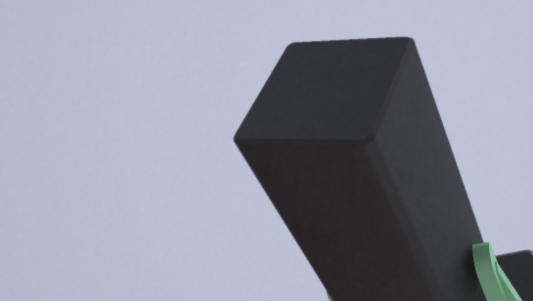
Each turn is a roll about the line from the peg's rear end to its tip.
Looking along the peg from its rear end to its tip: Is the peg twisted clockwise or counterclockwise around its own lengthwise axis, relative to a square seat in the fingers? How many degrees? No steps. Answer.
17 degrees counterclockwise
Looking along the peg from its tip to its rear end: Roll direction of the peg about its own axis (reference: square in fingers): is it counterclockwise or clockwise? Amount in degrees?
17 degrees clockwise
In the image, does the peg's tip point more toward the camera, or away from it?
Toward
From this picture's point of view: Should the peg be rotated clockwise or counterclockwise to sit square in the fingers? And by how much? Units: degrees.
17 degrees counterclockwise
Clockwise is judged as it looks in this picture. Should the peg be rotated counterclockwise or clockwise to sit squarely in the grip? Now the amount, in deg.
17 degrees counterclockwise
